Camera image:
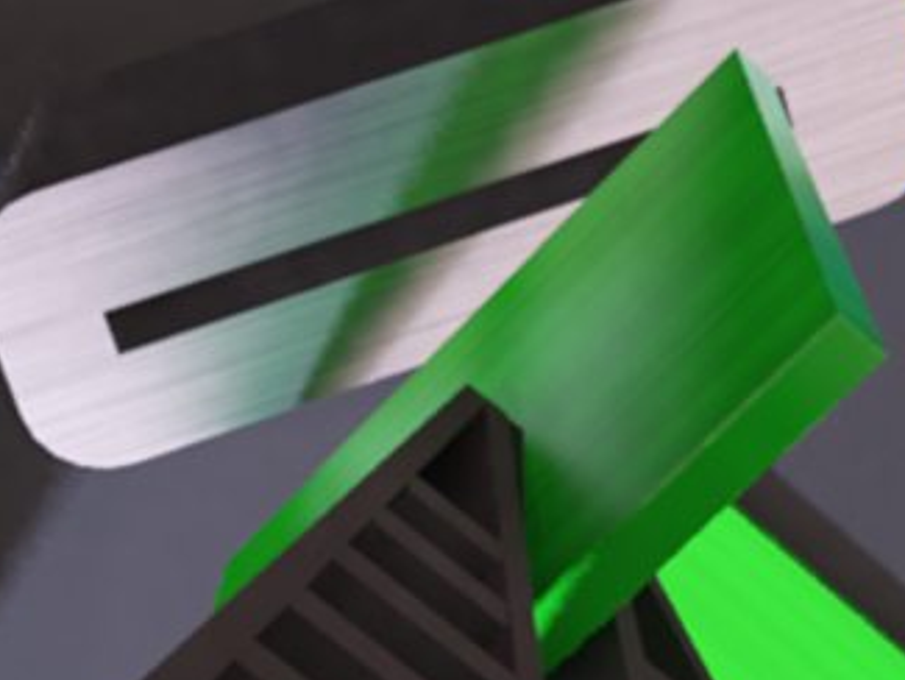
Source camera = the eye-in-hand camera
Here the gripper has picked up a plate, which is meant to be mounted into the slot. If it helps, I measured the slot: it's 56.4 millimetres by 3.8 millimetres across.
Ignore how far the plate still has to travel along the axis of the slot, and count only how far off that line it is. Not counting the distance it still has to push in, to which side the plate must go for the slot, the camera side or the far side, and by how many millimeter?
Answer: To the camera side, 5 mm.
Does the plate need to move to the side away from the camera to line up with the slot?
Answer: No
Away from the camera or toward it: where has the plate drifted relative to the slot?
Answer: Away from it
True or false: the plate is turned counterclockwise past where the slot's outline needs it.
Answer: True
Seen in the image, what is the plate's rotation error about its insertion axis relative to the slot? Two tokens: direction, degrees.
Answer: anticlockwise 32
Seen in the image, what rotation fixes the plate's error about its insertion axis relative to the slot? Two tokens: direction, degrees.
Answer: clockwise 32
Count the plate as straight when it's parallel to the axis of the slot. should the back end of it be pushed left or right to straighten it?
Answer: right
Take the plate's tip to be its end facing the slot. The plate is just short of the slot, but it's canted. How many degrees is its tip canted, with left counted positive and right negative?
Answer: -10°
